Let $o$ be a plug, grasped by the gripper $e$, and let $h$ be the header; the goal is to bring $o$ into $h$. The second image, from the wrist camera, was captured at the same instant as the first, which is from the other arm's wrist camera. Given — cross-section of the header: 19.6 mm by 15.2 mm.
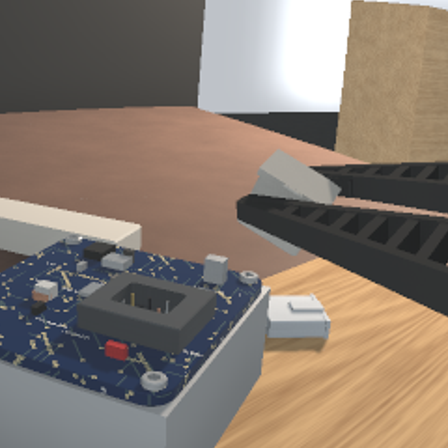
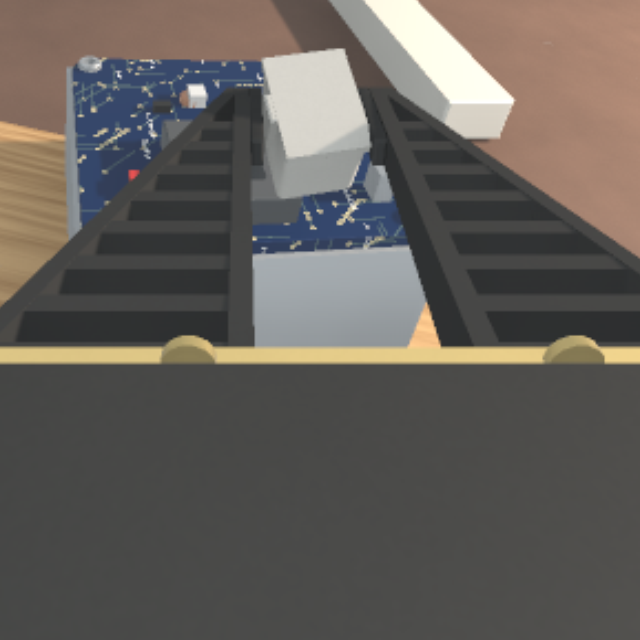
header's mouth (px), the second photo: [229, 156]
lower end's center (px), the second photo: [303, 150]
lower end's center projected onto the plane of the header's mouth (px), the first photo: [263, 318]
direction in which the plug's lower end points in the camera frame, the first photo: [-0.40, 0.72, 0.57]

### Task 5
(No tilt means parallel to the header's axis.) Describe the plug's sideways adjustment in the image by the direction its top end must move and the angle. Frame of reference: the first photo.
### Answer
Left, 18°

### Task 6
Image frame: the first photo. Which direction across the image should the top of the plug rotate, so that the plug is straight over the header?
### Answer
Left

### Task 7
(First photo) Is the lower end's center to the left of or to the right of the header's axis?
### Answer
right

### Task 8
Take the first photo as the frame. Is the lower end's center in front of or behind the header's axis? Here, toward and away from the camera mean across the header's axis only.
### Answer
in front

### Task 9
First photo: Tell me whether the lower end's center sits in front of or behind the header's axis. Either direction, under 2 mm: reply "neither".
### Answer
in front
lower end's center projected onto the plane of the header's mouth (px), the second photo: [279, 256]
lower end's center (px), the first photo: [273, 227]
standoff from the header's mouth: 28.0 mm
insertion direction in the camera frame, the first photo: [-0.08, 0.94, 0.34]
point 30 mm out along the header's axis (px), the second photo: [246, 51]

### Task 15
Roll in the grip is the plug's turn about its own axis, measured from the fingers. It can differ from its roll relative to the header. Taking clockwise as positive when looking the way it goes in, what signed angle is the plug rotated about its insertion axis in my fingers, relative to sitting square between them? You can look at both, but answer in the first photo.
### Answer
-11°

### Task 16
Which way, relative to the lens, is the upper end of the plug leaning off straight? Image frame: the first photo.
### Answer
Toward the lens
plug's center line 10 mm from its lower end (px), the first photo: [289, 200]
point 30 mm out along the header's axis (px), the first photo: [152, 202]
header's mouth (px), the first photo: [148, 297]

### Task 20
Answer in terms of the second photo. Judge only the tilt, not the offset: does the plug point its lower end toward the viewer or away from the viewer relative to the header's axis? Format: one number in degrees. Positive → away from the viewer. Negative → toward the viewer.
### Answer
26
